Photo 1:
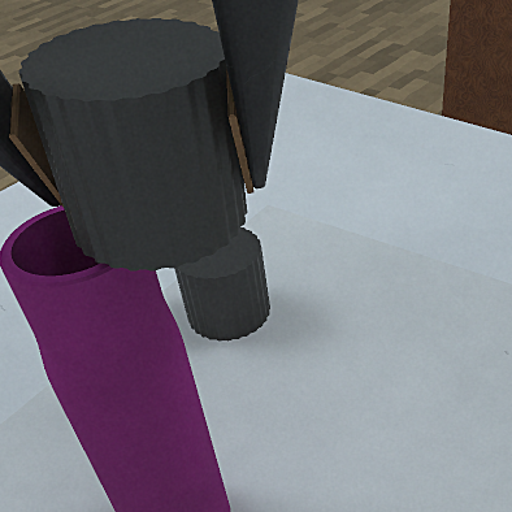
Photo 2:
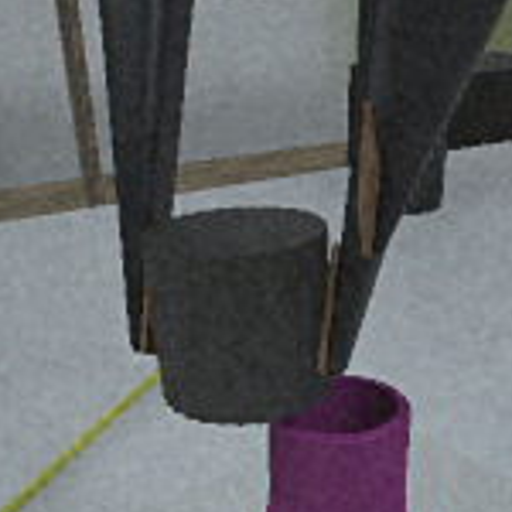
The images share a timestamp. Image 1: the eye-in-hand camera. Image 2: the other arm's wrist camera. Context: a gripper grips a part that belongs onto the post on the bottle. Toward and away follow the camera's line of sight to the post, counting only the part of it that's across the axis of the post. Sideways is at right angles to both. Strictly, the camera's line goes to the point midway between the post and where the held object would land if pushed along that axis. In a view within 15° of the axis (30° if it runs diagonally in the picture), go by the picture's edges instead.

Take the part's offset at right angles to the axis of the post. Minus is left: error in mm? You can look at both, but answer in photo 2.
-18.0 mm

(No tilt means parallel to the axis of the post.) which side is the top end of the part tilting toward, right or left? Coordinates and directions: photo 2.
left

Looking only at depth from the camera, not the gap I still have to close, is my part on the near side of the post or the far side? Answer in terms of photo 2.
It's on the far side.
